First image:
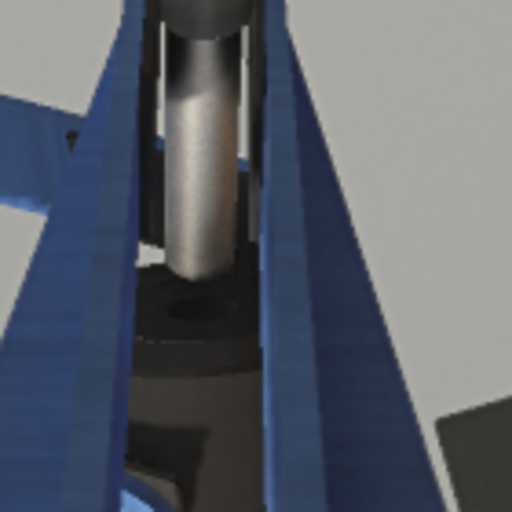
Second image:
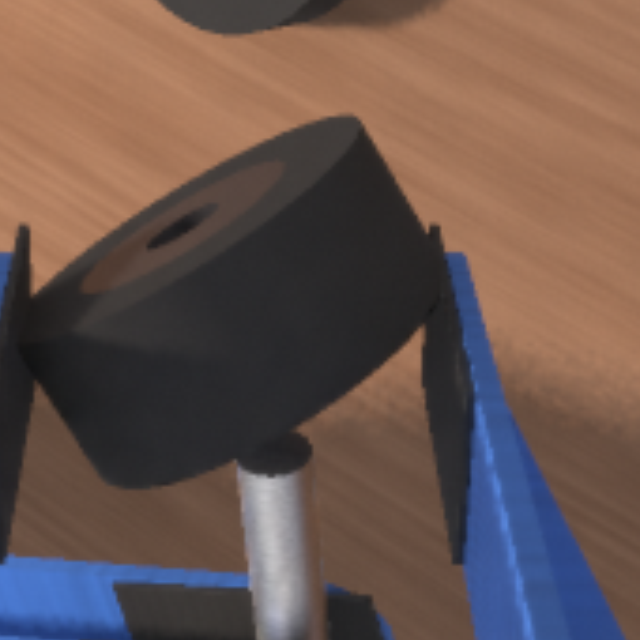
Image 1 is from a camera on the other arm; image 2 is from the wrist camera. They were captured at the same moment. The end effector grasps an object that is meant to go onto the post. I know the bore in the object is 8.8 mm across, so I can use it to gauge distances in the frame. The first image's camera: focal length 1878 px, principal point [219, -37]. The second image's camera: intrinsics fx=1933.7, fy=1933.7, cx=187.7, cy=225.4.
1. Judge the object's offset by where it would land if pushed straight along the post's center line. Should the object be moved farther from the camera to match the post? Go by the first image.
No
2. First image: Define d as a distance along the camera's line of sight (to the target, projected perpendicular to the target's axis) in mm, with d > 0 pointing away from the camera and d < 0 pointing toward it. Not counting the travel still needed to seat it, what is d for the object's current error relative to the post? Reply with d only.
0.8
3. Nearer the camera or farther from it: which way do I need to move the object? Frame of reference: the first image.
Nearer the camera.
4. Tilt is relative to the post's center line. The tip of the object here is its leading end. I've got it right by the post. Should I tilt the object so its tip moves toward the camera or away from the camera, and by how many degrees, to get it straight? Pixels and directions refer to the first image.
Tip toward the camera, 30°
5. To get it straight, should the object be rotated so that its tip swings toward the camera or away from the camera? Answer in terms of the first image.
Toward the camera
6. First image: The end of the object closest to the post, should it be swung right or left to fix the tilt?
It should be swung right.
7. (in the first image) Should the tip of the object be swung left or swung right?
It should be swung right.
